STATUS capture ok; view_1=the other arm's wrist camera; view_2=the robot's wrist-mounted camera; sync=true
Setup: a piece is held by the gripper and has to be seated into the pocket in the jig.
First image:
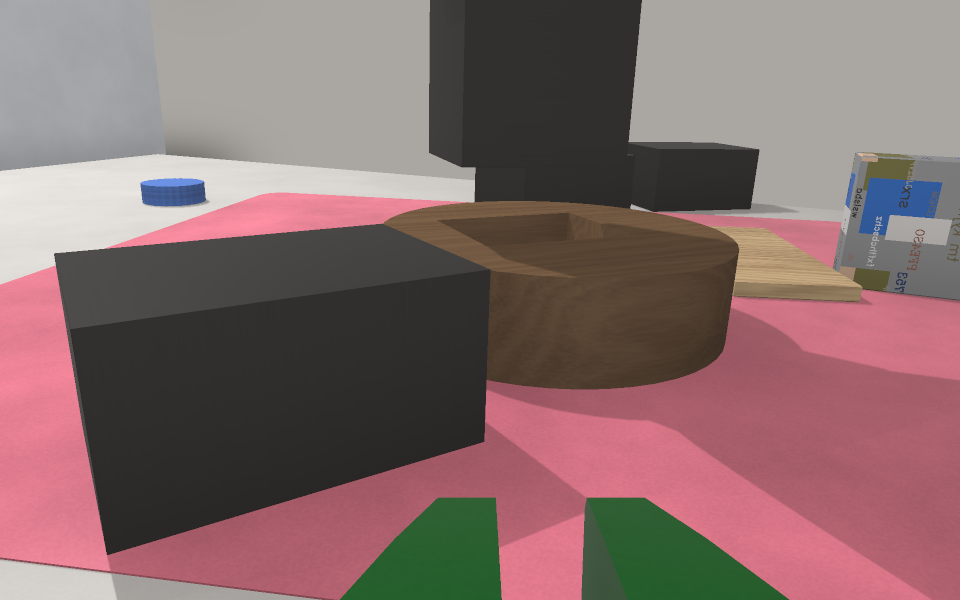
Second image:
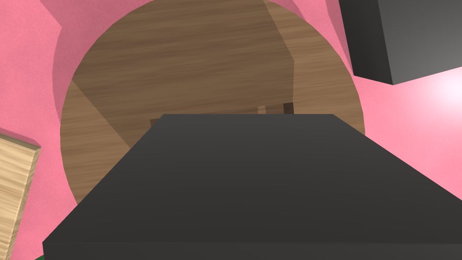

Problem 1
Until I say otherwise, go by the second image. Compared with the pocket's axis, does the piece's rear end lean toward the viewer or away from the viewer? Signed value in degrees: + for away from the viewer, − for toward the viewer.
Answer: 0
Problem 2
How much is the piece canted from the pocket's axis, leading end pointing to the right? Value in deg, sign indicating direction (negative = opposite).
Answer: 0
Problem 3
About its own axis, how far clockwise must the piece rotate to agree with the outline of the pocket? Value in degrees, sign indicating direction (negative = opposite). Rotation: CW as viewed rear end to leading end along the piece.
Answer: -7
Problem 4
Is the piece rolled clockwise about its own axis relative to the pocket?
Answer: Yes
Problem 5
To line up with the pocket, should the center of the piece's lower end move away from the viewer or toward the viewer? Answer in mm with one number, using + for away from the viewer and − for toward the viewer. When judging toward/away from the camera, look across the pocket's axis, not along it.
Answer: 3.8
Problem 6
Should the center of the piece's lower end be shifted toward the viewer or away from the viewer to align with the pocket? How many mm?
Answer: Away, 3.8 mm
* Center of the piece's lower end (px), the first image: (522, 159)
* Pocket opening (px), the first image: (532, 227)
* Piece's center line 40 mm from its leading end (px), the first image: (528, 40)
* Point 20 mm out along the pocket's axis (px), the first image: (535, 174)
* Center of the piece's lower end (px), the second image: (247, 175)
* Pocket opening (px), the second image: (227, 164)
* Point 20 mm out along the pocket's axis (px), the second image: (227, 181)
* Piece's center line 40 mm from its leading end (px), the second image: (255, 230)
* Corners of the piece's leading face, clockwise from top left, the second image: (163, 113), (332, 113), (325, 233), (168, 233)
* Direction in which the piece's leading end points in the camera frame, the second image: [0.00, -0.22, 0.98]
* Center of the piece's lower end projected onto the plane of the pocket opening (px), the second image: (244, 154)
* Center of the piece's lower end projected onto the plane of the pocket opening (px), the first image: (519, 230)
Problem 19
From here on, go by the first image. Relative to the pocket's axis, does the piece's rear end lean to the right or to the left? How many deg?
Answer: 0°
